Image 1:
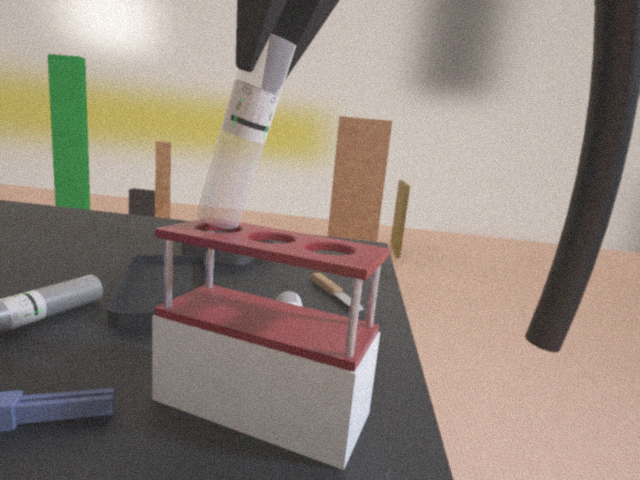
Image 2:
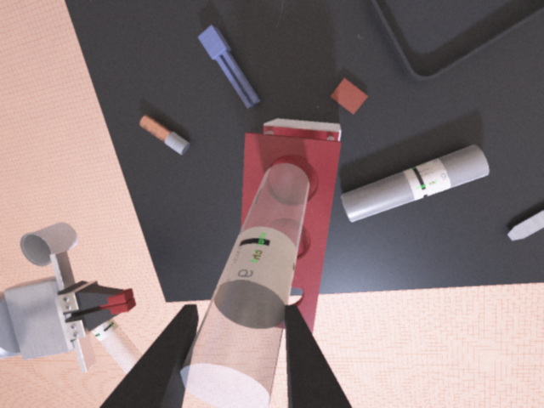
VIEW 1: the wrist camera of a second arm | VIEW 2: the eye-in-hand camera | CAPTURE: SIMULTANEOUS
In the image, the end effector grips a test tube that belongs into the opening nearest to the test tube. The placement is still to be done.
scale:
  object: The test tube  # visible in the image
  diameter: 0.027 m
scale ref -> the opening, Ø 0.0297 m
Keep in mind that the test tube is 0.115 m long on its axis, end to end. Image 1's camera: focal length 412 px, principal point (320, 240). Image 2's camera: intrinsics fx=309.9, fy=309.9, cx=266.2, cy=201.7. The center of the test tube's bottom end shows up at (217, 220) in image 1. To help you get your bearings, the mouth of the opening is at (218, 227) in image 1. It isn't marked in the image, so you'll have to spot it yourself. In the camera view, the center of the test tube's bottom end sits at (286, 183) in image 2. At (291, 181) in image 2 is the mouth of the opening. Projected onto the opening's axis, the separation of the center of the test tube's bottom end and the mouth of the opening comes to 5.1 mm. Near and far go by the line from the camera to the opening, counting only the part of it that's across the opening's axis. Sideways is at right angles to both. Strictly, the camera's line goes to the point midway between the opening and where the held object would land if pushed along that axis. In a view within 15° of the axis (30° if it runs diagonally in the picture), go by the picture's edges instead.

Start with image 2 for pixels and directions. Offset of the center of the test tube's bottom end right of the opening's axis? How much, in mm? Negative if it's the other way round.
-2.3

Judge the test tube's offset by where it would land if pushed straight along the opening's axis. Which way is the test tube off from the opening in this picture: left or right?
left
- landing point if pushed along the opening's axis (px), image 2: (287, 180)

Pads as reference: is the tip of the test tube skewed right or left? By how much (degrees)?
right, 11.1°
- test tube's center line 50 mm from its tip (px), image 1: (239, 146)
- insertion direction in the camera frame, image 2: [0.20, -0.31, 0.93]
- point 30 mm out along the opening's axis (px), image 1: (220, 181)

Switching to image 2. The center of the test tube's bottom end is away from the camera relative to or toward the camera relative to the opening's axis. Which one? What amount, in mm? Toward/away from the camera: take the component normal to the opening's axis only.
away, 1.1 mm

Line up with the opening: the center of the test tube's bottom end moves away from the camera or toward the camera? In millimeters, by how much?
toward, 1.1 mm

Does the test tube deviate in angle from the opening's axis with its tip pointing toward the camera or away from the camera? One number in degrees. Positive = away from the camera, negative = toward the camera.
-14.9

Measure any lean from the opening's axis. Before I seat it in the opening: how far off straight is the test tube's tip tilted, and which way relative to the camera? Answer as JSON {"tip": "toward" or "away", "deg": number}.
{"tip": "toward", "deg": 14.9}
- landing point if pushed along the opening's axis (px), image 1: (216, 228)
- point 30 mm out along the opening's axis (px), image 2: (284, 195)
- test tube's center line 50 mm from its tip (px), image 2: (269, 239)

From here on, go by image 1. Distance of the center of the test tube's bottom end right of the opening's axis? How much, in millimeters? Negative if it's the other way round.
-1.3

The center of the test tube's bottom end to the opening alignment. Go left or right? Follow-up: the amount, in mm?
right, 1.3 mm
